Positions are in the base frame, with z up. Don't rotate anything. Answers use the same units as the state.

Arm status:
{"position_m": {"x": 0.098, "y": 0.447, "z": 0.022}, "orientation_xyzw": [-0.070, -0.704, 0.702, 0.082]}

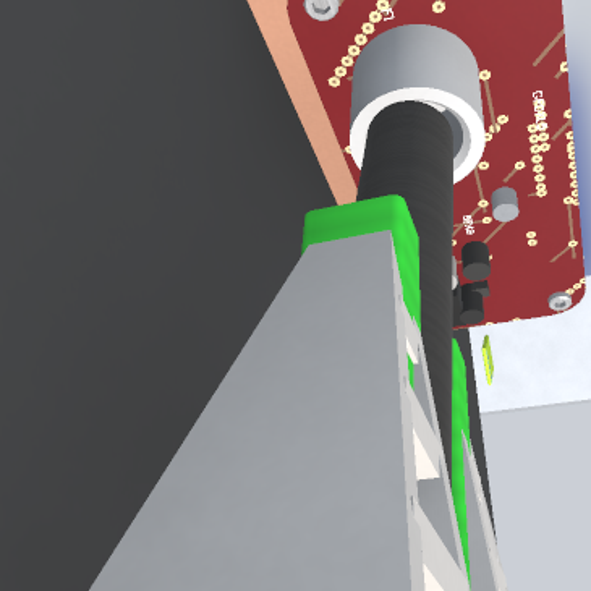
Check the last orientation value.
[-0.070, -0.704, 0.702, 0.082]
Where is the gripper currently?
{"x": 0.098, "y": 0.447, "z": 0.022}
